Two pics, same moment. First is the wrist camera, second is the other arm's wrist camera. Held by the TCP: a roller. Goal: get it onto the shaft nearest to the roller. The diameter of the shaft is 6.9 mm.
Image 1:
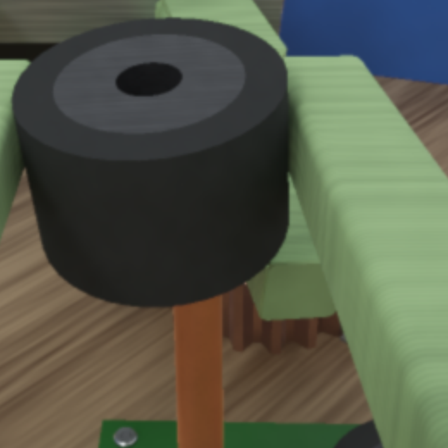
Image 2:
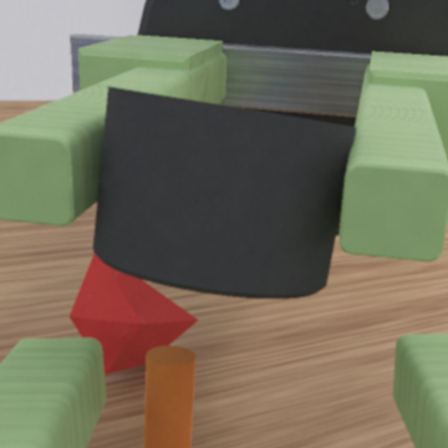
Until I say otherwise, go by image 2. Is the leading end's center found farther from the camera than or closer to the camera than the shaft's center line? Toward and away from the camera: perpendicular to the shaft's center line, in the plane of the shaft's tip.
Farther
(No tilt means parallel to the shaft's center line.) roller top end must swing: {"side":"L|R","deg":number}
{"side":"L","deg":5}
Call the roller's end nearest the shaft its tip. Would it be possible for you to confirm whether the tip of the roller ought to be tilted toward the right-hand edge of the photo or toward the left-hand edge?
It ought to be tilted toward the right-hand edge.
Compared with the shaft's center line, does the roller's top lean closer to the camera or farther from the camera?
Farther
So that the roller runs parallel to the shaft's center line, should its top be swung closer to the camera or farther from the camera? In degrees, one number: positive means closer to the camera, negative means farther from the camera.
6
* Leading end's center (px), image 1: [164, 220]
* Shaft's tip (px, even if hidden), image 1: [197, 280]
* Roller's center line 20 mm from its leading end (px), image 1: [149, 88]
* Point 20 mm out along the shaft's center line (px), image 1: [195, 153]
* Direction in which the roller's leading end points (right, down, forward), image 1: [0.09, 0.85, 0.52]
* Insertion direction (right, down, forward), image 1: [0.04, 0.91, 0.41]
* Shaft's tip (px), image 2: [171, 355]
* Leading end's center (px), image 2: [210, 269]
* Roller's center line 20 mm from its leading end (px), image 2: [232, 117]
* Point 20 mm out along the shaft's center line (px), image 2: [177, 214]
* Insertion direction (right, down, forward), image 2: [-0.08, 0.90, 0.42]
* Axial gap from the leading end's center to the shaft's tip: 12.2 mm
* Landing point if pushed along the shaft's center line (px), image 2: [205, 350]
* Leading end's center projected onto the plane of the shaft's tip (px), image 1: [167, 296]
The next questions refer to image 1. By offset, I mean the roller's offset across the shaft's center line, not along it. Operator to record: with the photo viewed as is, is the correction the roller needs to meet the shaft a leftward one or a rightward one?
Rightward
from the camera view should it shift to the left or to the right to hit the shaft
to the right
